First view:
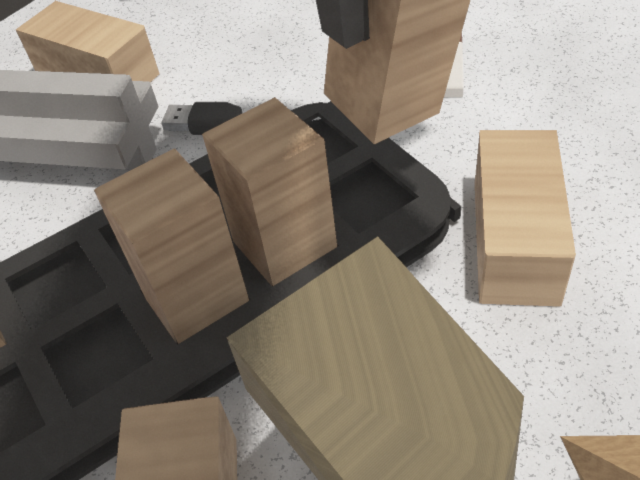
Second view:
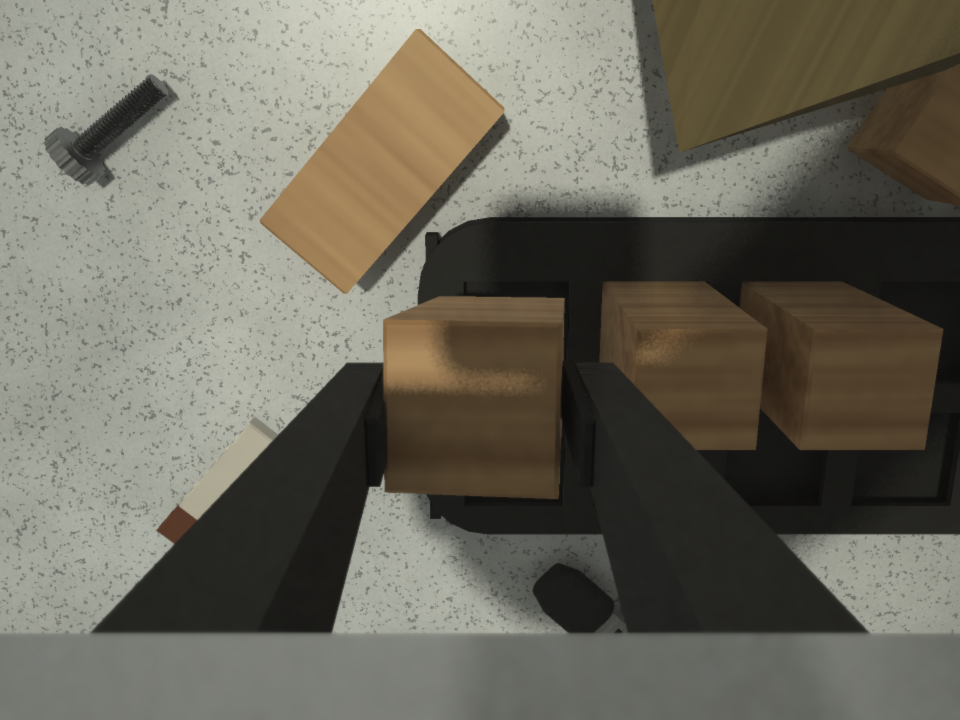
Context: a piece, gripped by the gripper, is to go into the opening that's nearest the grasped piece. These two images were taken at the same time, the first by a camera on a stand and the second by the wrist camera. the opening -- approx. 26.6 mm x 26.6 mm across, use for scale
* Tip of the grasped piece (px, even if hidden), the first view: [380, 105]
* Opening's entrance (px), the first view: [365, 193]
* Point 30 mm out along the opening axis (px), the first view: [361, 128]
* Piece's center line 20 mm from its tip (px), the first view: [390, 52]
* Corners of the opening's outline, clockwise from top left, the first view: [313, 190], [372, 157], [419, 196], [358, 233]
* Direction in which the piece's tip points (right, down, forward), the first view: [-0.07, 0.61, 0.79]
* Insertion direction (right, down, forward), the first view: [0.10, 0.65, 0.75]
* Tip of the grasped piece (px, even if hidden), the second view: [501, 358]
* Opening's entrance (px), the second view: [516, 333]
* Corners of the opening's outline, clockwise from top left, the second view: [463, 281], [570, 281], [567, 383], [464, 383]
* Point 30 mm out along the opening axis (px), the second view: [521, 367]
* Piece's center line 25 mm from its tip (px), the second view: [490, 377]
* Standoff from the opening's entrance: 39.7 mm
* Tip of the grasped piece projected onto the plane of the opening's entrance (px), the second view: [497, 315]
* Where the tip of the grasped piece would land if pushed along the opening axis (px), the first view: [384, 194]

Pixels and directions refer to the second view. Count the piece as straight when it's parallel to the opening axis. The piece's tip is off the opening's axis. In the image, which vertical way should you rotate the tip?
Up

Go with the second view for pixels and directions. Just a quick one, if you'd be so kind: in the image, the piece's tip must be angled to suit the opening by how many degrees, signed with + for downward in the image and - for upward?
-8.3°

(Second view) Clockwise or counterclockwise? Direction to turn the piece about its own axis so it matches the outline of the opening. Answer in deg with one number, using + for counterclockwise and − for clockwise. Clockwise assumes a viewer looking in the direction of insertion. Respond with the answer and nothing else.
0.0

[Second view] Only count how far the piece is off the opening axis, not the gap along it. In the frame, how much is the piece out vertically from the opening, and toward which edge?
4.7 mm, toward the top edge

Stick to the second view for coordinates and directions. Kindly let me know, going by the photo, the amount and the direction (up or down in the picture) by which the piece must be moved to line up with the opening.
Down, 4.7 mm

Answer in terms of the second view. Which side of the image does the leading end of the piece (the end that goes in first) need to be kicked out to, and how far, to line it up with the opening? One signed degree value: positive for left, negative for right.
5.9°

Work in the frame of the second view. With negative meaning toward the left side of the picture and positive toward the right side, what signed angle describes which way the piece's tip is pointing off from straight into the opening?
+5.9°

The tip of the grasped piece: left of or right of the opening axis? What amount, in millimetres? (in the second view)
Left, 4.8 mm

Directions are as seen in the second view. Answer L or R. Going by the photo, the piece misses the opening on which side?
L

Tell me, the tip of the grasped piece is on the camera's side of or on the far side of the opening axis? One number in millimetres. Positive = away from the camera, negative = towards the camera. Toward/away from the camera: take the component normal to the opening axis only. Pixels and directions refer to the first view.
-1.0

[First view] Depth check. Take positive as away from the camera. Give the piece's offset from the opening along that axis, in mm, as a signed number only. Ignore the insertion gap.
-1.0
